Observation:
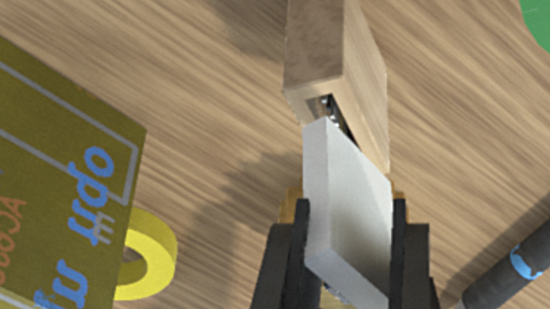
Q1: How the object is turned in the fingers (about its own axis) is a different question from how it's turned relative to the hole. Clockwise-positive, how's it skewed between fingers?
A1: -29°
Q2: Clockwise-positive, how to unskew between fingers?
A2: +29°
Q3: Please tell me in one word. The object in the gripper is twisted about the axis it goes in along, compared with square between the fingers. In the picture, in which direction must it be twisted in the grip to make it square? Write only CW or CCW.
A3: CW
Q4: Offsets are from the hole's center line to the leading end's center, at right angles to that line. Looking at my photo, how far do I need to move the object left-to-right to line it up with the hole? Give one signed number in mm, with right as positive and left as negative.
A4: -1.7 mm
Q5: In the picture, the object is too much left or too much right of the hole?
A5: Too much right
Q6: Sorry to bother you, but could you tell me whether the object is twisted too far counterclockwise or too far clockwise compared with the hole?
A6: Counterclockwise
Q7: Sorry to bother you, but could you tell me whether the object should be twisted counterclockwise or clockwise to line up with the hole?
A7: Clockwise
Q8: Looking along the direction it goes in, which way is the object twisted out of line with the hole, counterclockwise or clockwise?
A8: It's twisted 14° counterclockwise out of line.
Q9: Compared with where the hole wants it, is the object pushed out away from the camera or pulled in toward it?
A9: Pulled in
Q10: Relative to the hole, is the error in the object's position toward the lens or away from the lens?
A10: Toward the lens
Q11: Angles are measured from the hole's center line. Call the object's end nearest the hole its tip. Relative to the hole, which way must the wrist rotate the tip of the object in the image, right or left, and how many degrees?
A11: Right, 2 degrees
